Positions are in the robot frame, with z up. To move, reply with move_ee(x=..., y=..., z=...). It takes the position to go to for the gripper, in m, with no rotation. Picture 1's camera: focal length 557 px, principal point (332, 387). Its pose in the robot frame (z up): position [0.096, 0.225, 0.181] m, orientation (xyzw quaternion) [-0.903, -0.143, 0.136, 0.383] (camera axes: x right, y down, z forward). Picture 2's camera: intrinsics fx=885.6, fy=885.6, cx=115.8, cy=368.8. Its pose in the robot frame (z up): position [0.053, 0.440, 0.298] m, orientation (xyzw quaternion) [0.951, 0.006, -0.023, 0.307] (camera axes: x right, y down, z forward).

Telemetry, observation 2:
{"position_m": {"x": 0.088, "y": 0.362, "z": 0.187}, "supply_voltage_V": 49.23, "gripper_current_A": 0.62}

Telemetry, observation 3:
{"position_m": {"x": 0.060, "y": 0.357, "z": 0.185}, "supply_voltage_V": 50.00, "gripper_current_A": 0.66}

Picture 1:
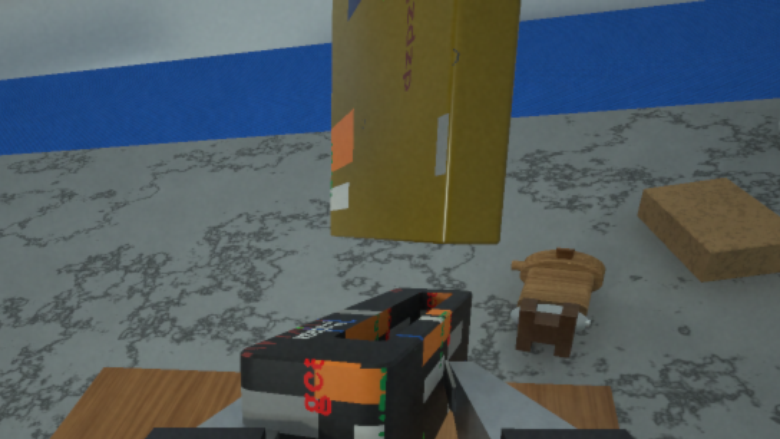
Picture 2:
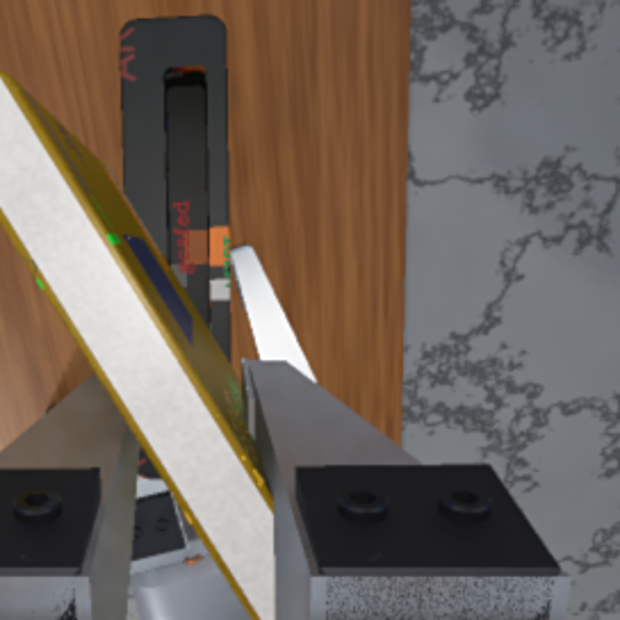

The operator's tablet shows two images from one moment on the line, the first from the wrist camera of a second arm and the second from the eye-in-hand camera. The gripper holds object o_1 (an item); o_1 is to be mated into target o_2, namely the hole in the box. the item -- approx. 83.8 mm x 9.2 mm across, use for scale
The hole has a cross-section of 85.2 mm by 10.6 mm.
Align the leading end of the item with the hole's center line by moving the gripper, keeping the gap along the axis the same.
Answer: move_ee(x=0.060, y=0.375, z=0.175)
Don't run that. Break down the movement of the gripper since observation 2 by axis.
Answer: {"x": -0.028, "y": -0.005, "z": -0.002}
